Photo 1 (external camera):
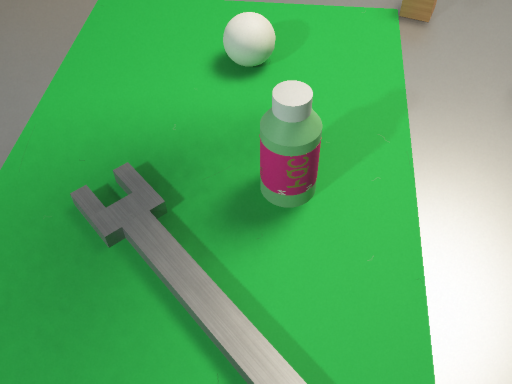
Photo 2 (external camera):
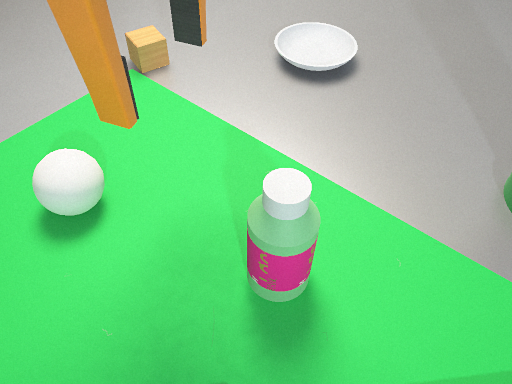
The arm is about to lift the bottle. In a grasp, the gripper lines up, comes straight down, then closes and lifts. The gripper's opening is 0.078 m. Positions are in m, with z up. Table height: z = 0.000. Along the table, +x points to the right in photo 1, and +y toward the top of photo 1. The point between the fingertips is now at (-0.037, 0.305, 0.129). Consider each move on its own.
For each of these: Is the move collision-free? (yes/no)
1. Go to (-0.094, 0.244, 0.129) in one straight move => yes
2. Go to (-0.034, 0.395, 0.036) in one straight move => no
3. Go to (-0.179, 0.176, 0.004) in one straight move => no
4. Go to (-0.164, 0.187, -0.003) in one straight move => no
